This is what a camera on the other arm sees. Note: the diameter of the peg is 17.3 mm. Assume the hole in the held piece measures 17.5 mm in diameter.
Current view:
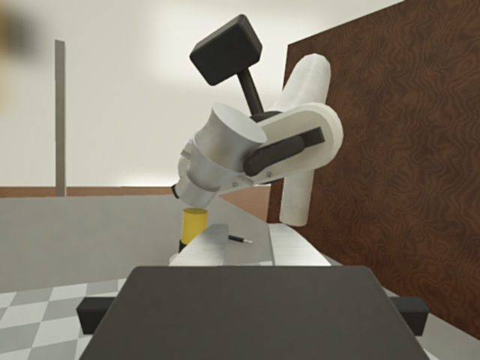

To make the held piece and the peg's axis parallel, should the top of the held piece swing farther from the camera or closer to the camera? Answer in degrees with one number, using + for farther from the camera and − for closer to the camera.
26
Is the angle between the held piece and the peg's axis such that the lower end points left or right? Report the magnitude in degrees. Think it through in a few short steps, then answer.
Lower end at (192, 194)
50 mm back along its center line: (228, 139)
If it were straight, that would be at (198, 122)
The difference has a component of 30.7 px right
At about 1.53 px/mm, that's 30.7 / 1.53 = 20.1 mm
Its top leans asin(20.1 / 50) = 24° that way, so its lower end points left
So: Left, 24°
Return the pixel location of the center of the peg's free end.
(195, 210)
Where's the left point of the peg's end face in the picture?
(183, 210)
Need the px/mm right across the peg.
1.4
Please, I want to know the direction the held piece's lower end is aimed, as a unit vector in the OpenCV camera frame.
[-0.53, 0.71, 0.46]
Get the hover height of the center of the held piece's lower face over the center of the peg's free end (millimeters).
11.3 mm
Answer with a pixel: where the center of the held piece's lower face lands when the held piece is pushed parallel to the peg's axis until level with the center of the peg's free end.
(191, 209)
